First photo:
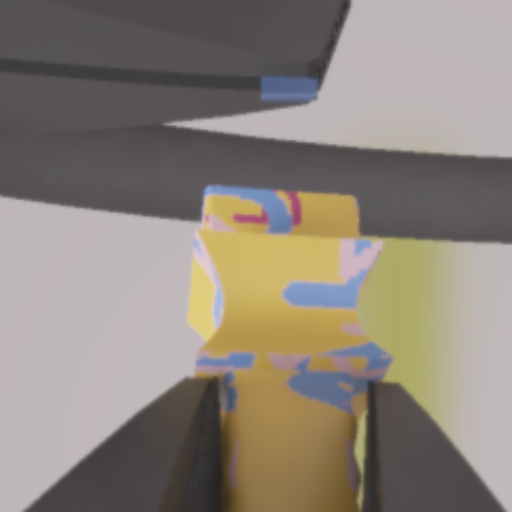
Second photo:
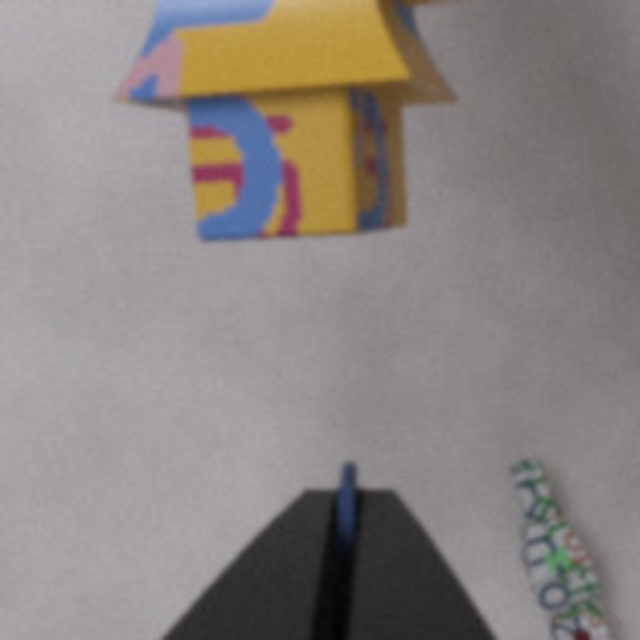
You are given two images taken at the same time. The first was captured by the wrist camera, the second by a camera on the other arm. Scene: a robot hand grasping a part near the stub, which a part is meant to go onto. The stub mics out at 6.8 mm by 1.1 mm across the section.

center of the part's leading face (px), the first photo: (276, 219)
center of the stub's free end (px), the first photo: (289, 98)
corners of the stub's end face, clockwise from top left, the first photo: (260, 95), (317, 95), (317, 101), (261, 102)
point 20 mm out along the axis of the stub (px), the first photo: (287, 244)
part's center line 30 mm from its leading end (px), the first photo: (287, 466)
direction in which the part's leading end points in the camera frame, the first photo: [-0.06, -0.94, 0.32]
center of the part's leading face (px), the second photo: (311, 233)
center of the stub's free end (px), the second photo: (347, 472)
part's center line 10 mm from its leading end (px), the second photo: (299, 78)
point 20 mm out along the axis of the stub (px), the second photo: (340, 202)
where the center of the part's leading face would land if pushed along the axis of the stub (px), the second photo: (320, 476)
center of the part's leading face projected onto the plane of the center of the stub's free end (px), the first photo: (278, 87)
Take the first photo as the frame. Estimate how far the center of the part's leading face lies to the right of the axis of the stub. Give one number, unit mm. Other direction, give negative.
-1.3
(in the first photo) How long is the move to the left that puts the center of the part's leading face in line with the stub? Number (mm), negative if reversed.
-1.3
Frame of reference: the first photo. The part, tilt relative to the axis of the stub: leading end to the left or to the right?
left
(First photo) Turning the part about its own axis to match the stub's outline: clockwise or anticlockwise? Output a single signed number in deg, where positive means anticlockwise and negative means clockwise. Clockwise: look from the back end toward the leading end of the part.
11
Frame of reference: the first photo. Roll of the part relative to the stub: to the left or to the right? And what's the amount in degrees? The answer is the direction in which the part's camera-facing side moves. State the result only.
right, 11°
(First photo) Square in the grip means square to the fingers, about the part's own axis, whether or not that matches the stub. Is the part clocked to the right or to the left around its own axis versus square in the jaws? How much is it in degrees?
right, 11°
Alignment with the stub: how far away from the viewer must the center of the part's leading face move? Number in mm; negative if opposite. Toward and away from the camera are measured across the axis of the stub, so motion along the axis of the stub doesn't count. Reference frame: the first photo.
2.0
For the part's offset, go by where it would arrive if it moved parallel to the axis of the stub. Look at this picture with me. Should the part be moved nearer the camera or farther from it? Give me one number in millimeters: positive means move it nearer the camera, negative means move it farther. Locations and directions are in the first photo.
-2.0 mm
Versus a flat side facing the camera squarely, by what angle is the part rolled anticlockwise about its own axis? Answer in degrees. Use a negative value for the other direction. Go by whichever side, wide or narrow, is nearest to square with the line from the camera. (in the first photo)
-9
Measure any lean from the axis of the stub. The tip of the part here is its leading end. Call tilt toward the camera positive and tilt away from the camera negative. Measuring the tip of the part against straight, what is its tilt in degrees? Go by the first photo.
-3°
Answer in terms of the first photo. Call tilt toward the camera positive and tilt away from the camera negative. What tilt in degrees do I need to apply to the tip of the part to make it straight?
+3°
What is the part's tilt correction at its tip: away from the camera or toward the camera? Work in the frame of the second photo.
The tip needs 3° away from the camera.
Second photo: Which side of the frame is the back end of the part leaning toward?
Left
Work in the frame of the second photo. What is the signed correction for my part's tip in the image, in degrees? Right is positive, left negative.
-2°
